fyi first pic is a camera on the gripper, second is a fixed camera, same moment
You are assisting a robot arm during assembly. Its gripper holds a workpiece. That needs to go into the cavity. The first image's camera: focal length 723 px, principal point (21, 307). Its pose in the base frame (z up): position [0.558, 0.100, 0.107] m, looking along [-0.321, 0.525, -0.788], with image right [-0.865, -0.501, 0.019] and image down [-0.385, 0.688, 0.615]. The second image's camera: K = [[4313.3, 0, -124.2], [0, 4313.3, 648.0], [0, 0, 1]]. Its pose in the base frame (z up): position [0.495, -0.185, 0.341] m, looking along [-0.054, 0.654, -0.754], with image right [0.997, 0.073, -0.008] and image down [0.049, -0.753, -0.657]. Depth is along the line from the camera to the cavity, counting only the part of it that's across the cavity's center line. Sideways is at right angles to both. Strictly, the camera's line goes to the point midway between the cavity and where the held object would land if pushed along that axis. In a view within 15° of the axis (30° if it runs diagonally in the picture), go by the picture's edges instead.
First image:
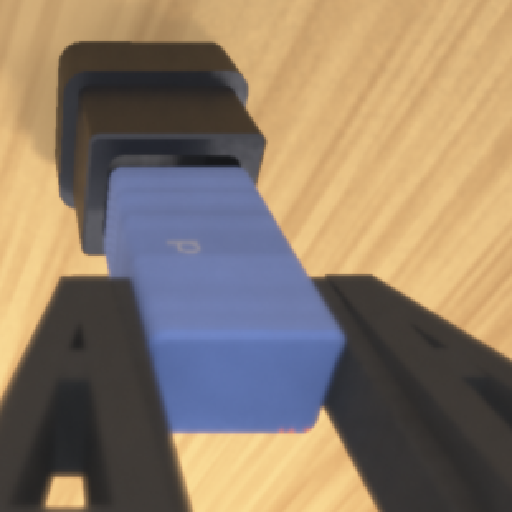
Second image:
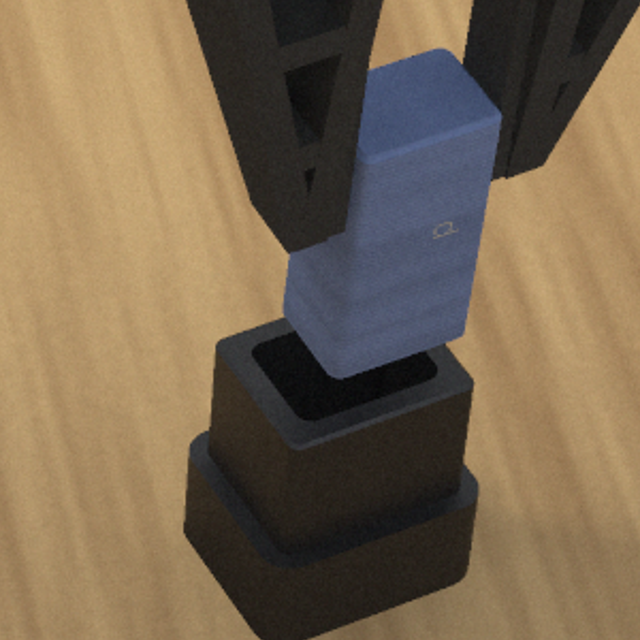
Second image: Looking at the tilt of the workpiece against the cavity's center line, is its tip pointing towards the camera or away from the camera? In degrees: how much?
1 deg away
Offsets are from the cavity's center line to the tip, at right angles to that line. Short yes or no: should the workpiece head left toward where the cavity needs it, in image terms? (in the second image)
Yes
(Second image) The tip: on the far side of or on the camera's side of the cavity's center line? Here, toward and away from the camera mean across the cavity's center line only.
Camera's side
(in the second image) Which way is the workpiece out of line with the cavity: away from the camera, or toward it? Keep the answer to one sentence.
It is out of line toward the camera.
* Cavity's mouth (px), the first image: (169, 200)
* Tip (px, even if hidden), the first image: (173, 211)
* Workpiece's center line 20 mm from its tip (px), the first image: (210, 313)
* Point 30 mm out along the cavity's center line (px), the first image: (227, 358)
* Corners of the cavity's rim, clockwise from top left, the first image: (109, 155), (243, 155), (225, 240), (101, 241)
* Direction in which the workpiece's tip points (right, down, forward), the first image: [-0.01, -0.59, 0.81]
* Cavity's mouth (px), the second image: (344, 361)
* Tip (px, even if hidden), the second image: (372, 324)
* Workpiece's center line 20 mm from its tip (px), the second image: (394, 181)
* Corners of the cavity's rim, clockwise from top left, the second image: (245, 348), (384, 299), (444, 375), (303, 425)
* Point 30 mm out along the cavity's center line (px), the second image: (367, 143)
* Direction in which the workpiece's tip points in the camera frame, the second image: [-0.02, 0.64, 0.77]
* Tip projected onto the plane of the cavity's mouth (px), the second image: (367, 373)
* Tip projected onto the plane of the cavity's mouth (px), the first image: (162, 182)
